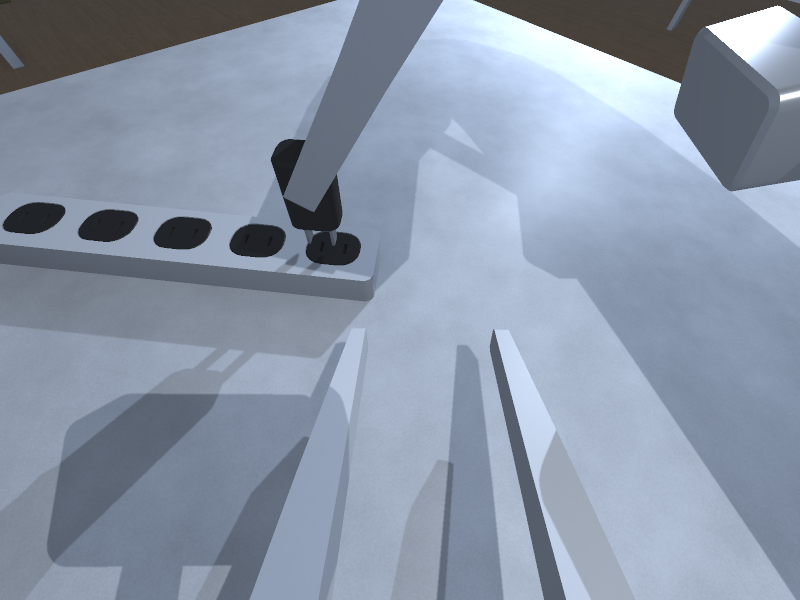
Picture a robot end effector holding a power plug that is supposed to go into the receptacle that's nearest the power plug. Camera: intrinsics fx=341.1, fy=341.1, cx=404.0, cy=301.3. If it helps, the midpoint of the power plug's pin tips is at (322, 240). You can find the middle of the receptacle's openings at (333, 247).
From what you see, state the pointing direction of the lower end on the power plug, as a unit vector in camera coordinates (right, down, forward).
[-0.04, 0.53, 0.85]
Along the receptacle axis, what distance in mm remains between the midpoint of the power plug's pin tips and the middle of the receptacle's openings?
5 mm
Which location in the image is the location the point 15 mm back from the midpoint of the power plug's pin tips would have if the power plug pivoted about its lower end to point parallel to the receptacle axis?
(317, 219)
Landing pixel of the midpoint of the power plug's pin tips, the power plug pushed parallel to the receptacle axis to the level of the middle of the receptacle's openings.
(324, 246)
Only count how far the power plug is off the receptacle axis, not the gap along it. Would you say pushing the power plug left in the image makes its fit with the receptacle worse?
Yes
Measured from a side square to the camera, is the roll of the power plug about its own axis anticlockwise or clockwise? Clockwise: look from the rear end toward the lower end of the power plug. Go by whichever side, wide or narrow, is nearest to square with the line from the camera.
Clockwise
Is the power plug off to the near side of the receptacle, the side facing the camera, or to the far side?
far
